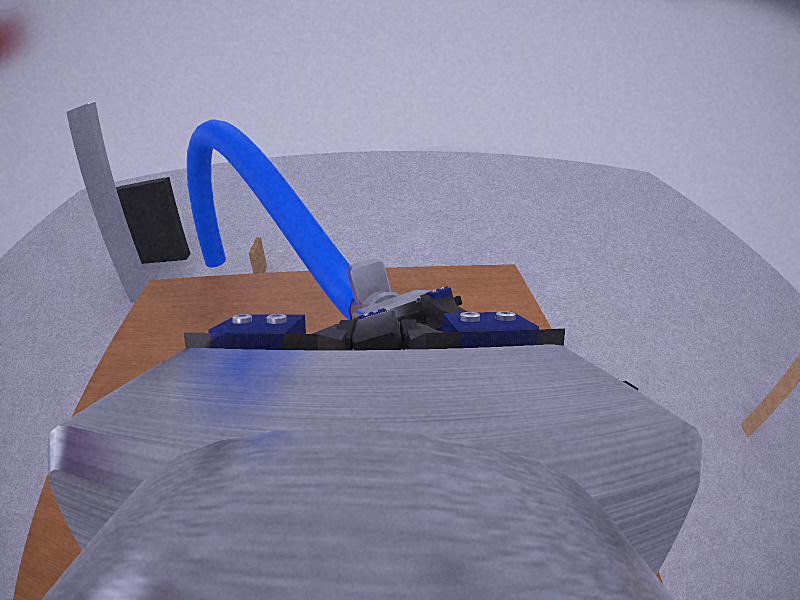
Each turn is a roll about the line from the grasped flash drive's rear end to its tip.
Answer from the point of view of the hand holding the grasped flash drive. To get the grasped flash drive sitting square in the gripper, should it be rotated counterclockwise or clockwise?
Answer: clockwise
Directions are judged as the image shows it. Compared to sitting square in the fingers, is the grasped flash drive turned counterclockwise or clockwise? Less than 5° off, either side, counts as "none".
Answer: counterclockwise
